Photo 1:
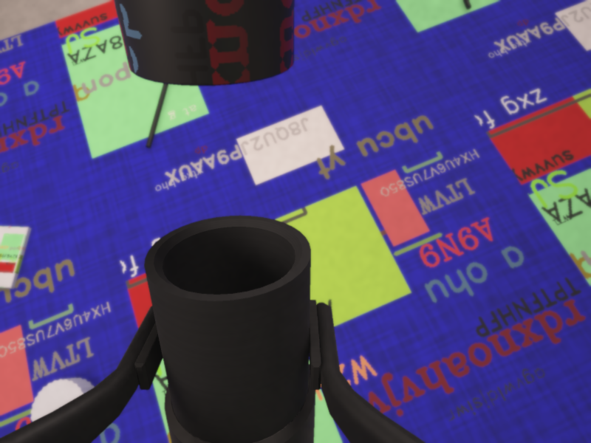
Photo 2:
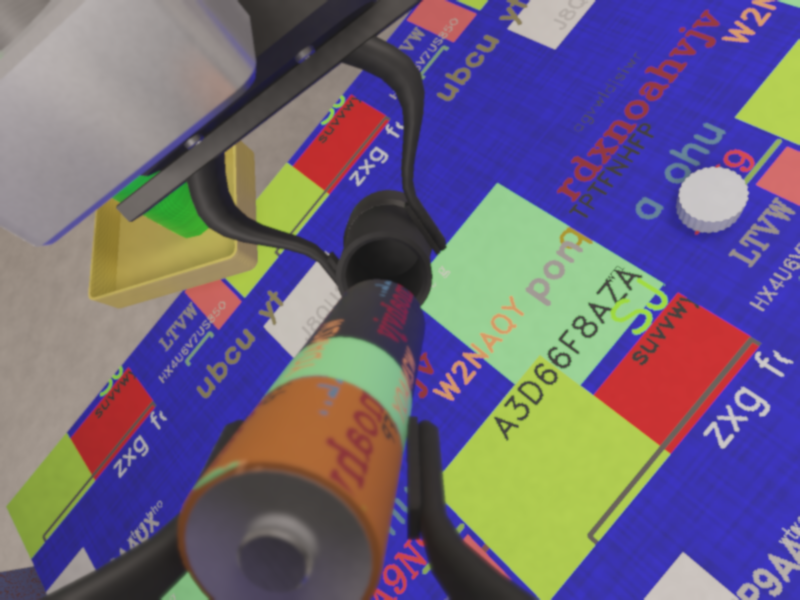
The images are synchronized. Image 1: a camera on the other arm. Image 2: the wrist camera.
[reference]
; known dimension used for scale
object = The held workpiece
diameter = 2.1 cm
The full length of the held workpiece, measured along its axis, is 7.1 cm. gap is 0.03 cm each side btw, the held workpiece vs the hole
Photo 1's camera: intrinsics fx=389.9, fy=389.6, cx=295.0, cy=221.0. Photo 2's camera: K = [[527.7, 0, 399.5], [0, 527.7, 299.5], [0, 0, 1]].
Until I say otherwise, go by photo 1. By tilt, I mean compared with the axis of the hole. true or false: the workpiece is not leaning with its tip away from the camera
false
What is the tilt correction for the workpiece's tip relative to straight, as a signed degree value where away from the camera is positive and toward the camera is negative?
-9.1°
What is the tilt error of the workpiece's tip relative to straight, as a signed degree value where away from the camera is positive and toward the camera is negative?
+9.1°
